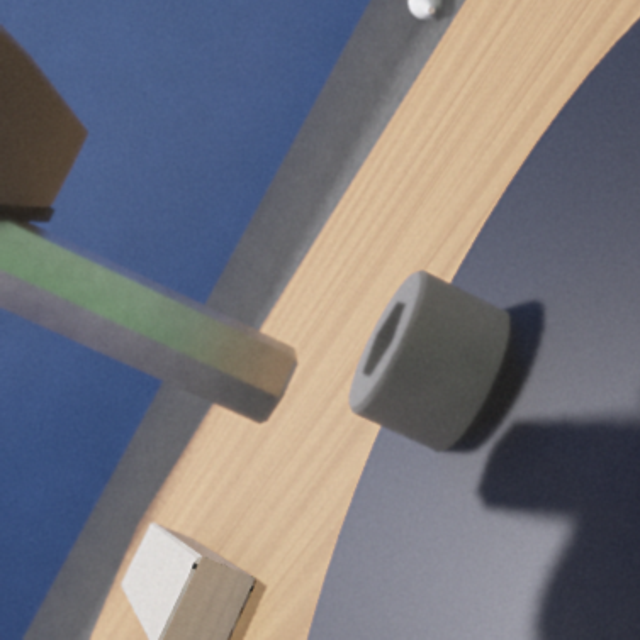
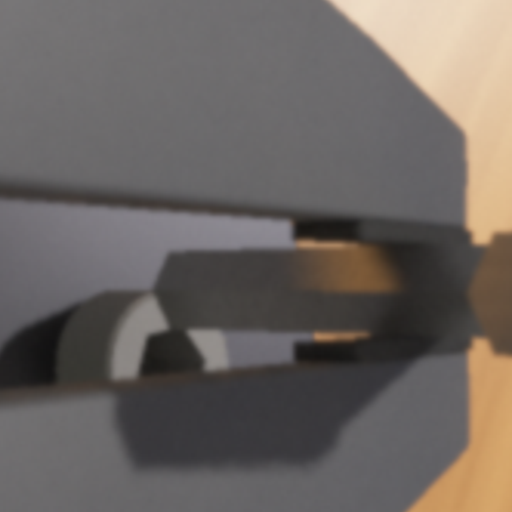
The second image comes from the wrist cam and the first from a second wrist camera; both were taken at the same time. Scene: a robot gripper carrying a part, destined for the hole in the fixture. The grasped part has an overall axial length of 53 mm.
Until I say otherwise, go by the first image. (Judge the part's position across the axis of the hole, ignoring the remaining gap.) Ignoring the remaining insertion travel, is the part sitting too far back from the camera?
No.
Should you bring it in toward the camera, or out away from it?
Out away from it
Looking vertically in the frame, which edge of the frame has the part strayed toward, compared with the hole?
The bottom edge
